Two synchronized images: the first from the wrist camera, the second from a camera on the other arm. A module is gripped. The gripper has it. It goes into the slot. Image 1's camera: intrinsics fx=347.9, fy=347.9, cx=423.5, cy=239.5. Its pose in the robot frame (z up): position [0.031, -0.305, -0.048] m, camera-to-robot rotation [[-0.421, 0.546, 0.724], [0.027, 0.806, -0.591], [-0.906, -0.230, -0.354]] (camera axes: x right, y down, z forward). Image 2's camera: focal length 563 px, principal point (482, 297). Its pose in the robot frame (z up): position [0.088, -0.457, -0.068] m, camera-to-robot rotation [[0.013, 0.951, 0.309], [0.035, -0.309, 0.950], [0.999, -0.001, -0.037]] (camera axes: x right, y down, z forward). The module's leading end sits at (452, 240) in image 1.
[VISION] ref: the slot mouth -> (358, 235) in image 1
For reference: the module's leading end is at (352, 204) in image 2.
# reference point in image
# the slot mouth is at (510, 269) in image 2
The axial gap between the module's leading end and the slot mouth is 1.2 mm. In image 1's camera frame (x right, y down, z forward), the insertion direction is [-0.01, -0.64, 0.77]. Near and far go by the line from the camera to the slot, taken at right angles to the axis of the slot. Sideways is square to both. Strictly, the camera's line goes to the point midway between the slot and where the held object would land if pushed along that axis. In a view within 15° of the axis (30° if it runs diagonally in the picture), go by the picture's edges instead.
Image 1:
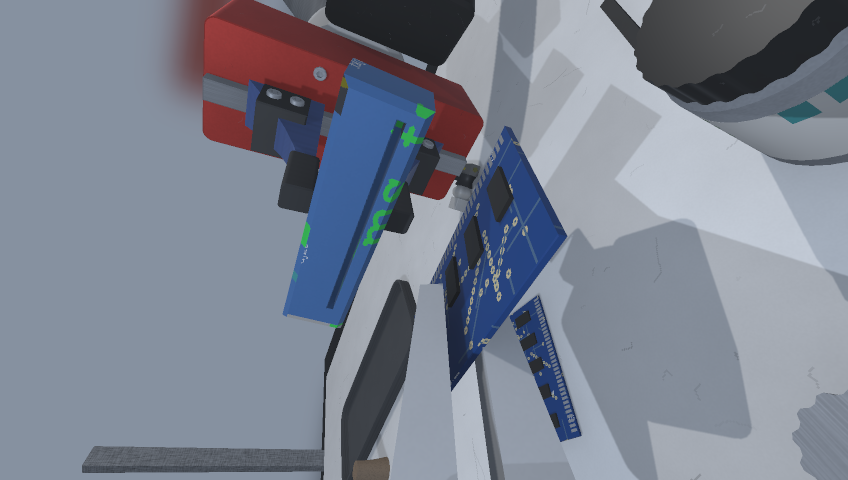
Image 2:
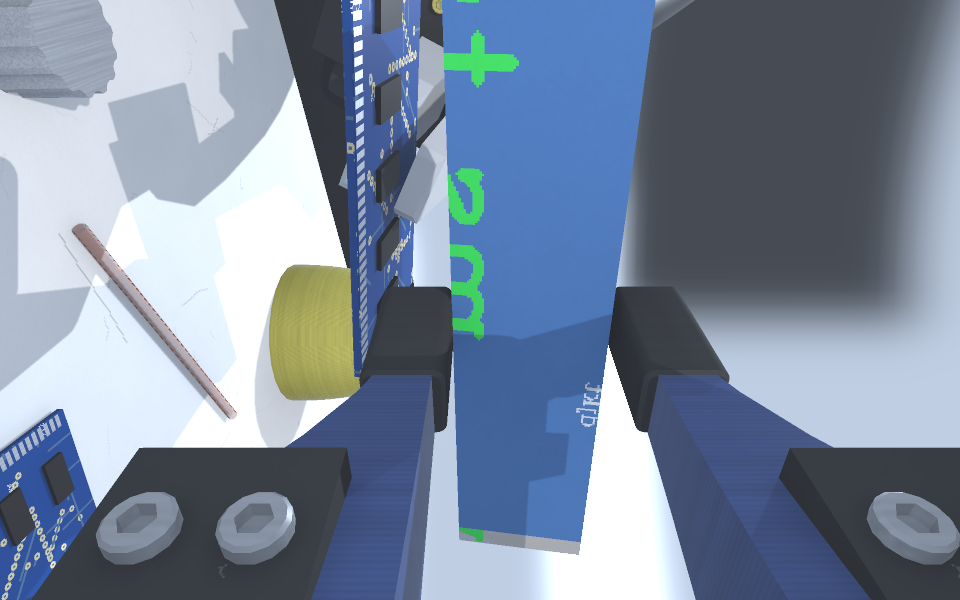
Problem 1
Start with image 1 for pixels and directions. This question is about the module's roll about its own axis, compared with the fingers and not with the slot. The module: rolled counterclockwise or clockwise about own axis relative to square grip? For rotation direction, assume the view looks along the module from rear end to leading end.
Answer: Clockwise
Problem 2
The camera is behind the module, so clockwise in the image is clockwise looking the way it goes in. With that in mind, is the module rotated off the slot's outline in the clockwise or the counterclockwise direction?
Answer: It's rotated off in the counterclockwise direction.
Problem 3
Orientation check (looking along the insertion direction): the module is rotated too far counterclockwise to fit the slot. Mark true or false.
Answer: True
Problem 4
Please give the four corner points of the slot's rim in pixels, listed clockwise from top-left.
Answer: (395, 124), (404, 127), (333, 308), (327, 306)
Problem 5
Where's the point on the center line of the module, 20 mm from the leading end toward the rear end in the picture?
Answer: (458, 292)
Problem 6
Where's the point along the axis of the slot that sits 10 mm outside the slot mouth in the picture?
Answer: (353, 258)
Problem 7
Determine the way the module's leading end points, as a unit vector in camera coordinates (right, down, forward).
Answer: [-0.01, -0.64, 0.77]
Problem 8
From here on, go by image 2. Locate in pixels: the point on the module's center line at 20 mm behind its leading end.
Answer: (387, 167)
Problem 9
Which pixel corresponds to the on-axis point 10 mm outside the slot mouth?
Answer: (515, 243)
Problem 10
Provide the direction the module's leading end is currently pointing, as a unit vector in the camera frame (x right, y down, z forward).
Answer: [-0.14, 0.50, -0.85]
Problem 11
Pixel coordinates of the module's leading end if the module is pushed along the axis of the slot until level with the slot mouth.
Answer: (349, 206)
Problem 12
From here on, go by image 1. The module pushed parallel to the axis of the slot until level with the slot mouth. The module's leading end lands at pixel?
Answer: (452, 238)
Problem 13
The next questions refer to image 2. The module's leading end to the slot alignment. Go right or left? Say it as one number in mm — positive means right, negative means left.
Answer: +27.6
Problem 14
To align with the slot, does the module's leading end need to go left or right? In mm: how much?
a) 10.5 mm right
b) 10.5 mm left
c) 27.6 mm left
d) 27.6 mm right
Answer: d
